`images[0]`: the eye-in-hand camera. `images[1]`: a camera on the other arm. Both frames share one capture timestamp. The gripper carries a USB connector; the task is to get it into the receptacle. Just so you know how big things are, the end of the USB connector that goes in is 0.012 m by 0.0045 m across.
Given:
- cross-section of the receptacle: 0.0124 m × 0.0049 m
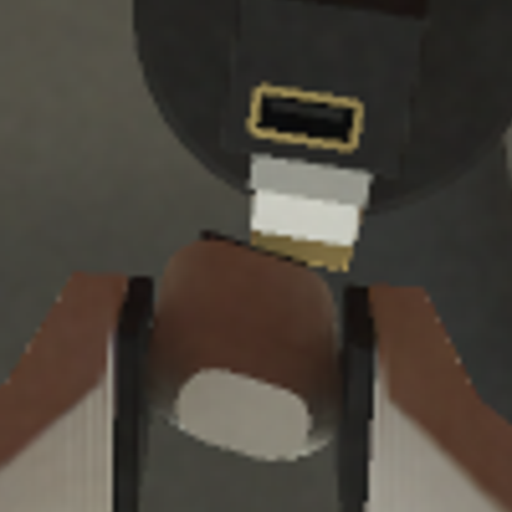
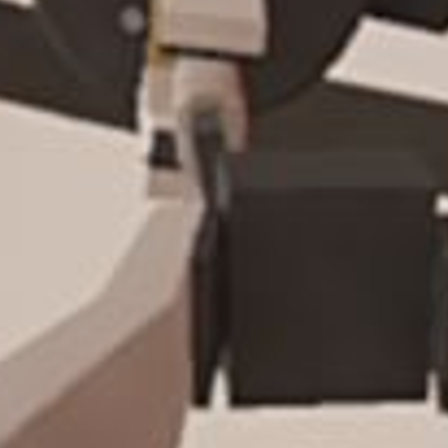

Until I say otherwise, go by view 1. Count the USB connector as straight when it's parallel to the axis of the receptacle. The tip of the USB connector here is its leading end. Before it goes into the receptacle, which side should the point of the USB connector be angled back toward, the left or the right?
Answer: It should be angled back toward the right.
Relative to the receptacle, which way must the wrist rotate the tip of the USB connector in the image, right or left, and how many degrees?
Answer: Right, 3.9 degrees
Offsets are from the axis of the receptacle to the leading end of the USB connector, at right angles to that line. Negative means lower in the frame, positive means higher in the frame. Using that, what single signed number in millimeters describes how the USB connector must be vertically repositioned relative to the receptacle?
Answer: +2.9 mm
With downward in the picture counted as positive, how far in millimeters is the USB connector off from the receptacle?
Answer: +2.9 mm
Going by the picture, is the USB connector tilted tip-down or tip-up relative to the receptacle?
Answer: tip-down
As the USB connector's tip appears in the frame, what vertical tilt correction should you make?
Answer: Tip tilted up
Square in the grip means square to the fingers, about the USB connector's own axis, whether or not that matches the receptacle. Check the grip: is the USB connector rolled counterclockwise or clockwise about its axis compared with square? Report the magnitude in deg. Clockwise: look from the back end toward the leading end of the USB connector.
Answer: clockwise, 16.0°
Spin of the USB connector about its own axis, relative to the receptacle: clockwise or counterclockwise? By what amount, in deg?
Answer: clockwise, 10.0°
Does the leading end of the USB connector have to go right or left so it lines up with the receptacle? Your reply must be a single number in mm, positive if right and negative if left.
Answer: 3.3
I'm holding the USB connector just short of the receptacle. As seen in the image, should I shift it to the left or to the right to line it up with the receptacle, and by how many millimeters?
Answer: To the right, 3.3 mm
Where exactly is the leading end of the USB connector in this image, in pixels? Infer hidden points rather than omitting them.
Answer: (249, 265)
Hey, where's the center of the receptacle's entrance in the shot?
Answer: (305, 118)
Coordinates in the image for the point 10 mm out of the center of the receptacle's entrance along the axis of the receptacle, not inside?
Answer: (301, 137)
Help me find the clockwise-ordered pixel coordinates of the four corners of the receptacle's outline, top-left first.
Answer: (261, 92), (355, 107), (349, 143), (256, 128)
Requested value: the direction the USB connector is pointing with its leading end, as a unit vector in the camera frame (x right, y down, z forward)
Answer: [-0.01, -0.31, 0.95]
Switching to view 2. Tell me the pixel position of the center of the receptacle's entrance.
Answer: (271, 263)
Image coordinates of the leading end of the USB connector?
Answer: (212, 169)
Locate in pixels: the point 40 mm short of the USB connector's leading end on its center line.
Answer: (210, 93)
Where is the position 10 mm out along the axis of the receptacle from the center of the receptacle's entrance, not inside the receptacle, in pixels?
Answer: (263, 237)
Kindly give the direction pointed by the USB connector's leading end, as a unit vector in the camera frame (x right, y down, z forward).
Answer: [0.09, 0.37, -0.93]
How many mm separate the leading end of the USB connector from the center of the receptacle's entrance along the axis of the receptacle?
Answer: 51.2 mm
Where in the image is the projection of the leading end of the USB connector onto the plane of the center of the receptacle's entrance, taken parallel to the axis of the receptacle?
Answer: (241, 288)
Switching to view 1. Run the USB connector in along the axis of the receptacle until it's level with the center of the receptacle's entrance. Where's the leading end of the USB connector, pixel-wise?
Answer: (280, 139)
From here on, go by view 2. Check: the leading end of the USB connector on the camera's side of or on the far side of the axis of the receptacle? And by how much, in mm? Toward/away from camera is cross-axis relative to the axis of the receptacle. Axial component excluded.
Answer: far side, 1.9 mm
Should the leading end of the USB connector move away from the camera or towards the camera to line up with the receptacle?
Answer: towards
